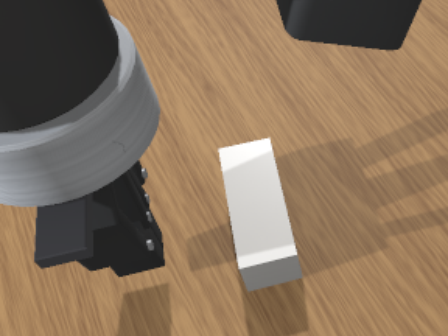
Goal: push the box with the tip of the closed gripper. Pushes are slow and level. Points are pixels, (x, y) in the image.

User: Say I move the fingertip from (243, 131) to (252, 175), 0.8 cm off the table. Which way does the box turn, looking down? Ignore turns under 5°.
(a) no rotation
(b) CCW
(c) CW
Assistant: a
